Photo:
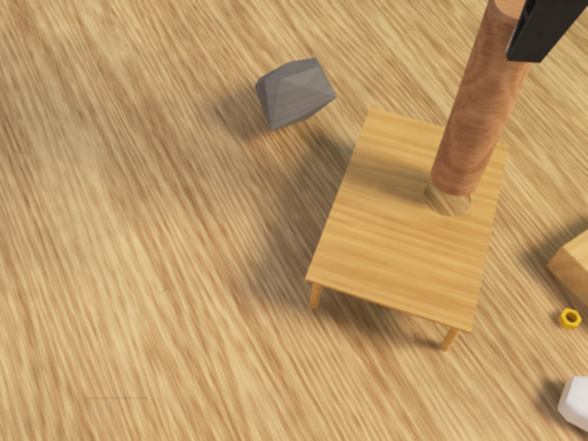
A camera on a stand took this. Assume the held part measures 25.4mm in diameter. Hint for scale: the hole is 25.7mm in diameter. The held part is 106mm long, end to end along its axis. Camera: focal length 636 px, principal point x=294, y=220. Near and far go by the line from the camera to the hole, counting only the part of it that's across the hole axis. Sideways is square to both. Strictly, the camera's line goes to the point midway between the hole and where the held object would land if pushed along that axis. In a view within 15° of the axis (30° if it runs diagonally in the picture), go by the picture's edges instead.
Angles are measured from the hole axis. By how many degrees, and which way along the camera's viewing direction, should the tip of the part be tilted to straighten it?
2° away from the camera
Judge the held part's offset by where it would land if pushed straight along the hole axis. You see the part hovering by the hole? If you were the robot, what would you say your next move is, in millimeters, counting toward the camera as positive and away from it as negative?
+1.2 mm
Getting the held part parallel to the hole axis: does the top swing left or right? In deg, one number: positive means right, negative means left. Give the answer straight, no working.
1
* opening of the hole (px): x=447, y=197
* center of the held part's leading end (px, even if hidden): x=453, y=179
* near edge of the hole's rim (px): x=439, y=214
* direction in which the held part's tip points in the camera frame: [-0.05, 0.59, 0.80]
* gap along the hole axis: 13.7 mm
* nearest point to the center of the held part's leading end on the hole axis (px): x=453, y=181
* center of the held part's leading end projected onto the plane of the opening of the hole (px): x=447, y=195
